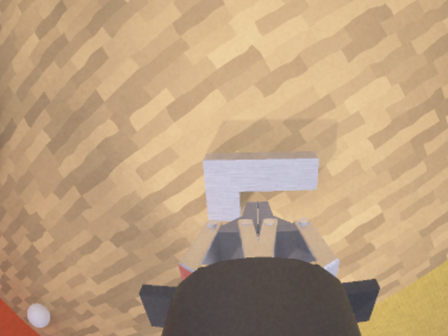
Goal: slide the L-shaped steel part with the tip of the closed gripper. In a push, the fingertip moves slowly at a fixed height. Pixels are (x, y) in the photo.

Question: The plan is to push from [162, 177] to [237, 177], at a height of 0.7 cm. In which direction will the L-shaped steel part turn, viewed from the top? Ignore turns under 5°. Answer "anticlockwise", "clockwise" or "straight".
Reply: straight
